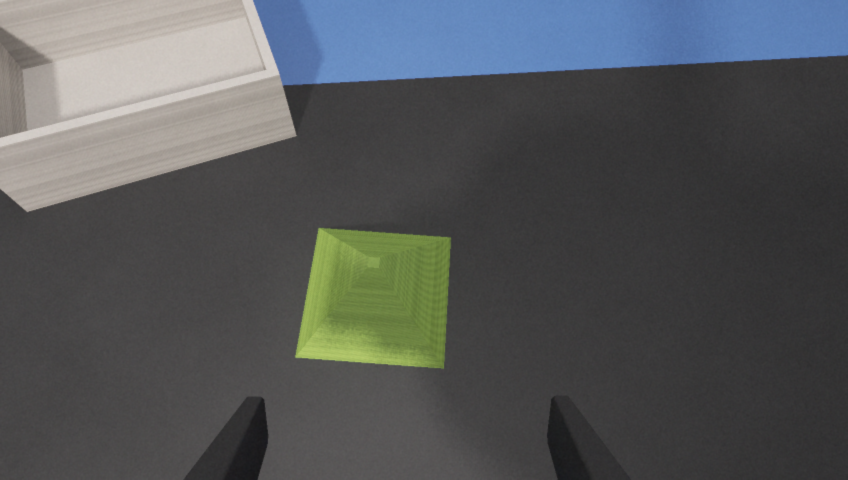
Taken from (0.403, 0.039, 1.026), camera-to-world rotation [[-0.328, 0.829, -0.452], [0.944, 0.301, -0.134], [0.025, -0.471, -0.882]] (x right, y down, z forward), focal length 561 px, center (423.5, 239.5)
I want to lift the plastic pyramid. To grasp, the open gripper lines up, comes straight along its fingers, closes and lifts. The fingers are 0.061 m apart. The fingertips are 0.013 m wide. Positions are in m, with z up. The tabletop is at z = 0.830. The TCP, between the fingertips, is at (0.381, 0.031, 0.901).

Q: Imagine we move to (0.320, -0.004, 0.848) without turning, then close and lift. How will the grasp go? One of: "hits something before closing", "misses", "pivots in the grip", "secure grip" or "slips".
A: slips

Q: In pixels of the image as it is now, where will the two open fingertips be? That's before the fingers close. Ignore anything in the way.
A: (286, 245) and (457, 246)
